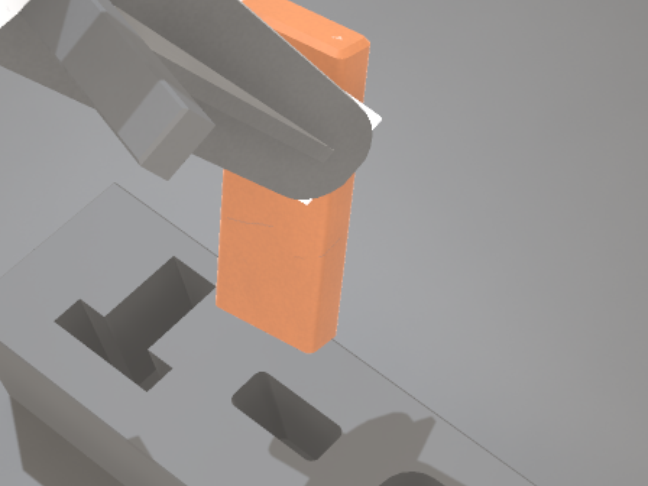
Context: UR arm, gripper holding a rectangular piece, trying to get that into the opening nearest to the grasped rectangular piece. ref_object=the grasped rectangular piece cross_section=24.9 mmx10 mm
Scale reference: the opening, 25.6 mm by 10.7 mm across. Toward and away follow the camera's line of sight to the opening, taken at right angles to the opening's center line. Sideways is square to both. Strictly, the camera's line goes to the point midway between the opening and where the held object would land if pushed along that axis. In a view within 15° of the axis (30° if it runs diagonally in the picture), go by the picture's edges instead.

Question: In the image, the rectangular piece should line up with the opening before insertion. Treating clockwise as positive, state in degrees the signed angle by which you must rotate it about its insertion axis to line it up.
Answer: +7°
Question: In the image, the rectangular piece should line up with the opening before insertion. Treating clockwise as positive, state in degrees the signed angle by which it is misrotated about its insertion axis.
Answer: -7°
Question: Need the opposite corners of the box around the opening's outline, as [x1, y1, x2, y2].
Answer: [227, 368, 346, 464]
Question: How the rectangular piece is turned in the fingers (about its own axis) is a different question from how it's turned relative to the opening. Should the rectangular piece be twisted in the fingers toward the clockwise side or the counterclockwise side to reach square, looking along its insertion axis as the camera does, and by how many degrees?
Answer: the clockwise side, 25 degrees
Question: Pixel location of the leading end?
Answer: (275, 322)
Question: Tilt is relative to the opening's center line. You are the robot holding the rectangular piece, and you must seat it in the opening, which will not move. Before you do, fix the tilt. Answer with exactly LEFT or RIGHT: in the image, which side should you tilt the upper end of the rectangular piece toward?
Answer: LEFT
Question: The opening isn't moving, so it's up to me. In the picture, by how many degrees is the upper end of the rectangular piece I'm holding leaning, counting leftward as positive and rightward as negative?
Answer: -16°
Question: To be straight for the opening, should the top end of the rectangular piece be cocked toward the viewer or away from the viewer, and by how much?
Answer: Toward the viewer, 17°
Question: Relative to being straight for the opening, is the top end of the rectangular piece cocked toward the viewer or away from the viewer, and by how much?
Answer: Away from the viewer, 17°
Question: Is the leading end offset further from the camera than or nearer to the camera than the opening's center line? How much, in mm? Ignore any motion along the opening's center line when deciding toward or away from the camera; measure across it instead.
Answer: 5.3 mm further
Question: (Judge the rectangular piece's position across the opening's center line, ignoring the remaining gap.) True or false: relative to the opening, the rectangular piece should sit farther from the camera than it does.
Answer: False
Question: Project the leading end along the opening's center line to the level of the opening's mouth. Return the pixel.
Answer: (295, 391)
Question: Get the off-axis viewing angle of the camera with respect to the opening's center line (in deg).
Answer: 30
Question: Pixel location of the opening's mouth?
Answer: (286, 415)
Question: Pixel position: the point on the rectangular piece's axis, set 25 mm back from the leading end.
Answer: (284, 224)
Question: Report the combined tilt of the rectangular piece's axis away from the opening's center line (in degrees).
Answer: 23
